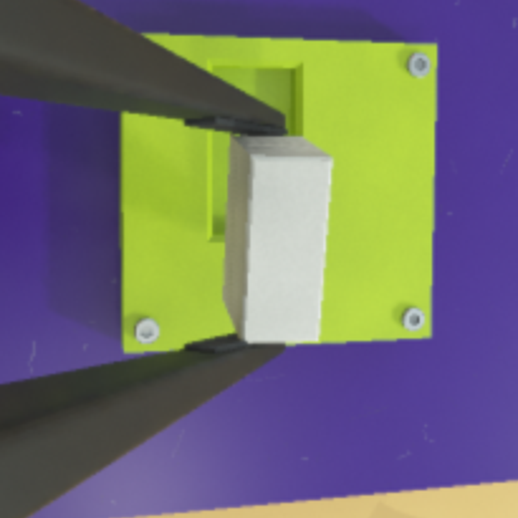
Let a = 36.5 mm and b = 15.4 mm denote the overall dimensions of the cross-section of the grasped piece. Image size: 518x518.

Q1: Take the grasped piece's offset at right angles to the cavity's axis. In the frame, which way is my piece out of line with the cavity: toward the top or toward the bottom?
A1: bottom
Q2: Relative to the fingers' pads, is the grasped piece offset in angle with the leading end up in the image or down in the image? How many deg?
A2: 14 deg up
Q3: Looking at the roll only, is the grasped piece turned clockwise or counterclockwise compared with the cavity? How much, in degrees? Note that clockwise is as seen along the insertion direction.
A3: 1 deg clockwise
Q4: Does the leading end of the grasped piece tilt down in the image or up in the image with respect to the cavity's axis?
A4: Up
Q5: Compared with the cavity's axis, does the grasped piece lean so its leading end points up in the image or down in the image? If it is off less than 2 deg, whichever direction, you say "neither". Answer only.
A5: Up
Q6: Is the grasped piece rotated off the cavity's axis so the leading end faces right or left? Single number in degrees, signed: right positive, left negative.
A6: +2
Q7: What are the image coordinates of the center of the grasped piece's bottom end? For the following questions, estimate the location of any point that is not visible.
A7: [260, 218]
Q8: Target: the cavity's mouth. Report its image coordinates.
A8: [255, 151]
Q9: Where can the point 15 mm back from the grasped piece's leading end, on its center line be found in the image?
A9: [274, 237]
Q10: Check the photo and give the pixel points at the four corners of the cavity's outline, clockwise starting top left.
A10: [213, 64], [297, 67], [295, 234], [213, 236]
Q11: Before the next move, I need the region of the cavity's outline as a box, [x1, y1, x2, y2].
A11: [213, 64, 297, 236]
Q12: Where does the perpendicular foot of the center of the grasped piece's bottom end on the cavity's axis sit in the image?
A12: [286, 152]
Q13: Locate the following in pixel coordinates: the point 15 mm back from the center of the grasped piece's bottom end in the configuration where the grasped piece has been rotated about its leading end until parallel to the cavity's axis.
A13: [277, 224]
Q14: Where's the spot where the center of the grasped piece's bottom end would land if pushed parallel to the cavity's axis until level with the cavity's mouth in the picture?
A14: [233, 208]
